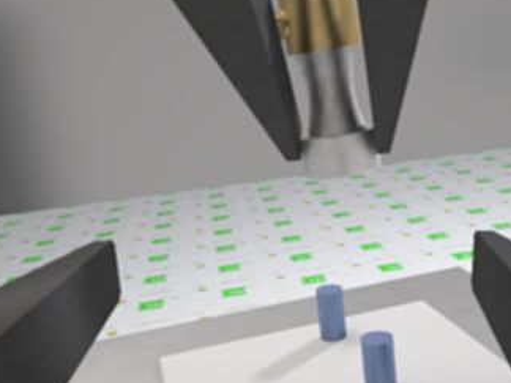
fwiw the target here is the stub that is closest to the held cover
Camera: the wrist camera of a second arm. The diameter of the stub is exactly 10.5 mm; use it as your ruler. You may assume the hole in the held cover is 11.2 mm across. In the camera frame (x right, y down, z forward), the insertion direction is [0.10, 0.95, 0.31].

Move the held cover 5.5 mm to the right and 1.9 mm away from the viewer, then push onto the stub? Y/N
No. Swing the held cover's rear end 4° to the right, pivoting on its bottom. Then make that move, and slide it straight on.

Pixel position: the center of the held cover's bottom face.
(343, 170)

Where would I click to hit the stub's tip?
(376, 337)

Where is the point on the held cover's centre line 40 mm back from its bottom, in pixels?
(319, 24)

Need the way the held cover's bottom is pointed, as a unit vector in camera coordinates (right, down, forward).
[0.16, 0.94, 0.30]

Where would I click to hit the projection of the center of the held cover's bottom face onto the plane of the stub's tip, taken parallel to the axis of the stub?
(359, 341)

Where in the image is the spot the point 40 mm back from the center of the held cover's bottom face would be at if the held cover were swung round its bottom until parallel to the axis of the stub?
(329, 23)

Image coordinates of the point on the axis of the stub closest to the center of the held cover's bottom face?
(362, 167)
